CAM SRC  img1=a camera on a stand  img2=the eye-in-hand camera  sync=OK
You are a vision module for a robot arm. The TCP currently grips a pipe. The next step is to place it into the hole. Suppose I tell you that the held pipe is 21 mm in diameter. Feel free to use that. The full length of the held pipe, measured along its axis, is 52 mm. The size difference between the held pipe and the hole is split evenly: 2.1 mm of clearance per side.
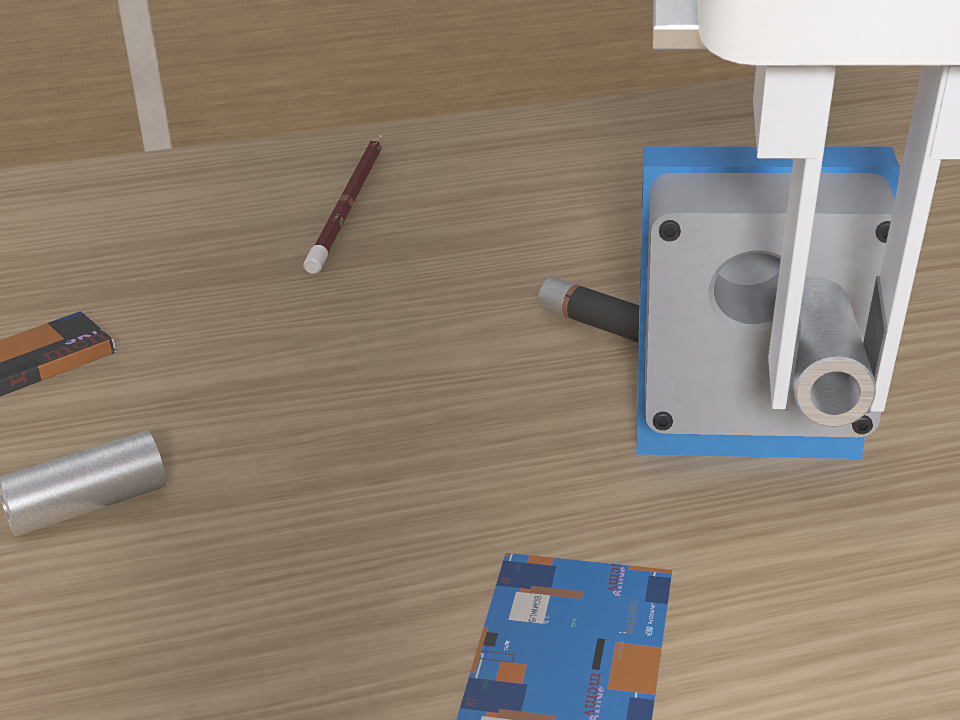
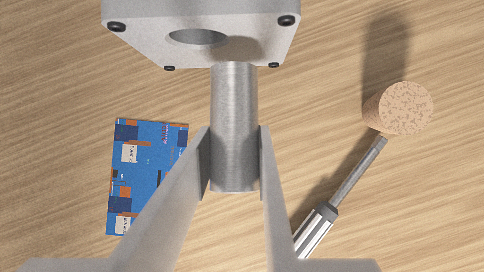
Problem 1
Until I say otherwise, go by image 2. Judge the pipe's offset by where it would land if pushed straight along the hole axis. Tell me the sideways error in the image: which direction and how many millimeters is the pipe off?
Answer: Right, 15 mm
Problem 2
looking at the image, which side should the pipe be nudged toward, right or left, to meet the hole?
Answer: left
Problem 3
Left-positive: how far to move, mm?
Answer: 15 mm
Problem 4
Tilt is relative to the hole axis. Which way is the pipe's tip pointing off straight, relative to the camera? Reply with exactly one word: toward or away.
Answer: away
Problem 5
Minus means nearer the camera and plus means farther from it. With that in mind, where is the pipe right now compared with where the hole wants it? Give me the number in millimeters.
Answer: -4 mm
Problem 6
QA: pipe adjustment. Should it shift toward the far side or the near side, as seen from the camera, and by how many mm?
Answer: Far side, 4 mm
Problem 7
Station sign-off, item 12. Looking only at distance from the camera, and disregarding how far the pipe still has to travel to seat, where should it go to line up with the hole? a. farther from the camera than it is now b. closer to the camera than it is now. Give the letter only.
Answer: a
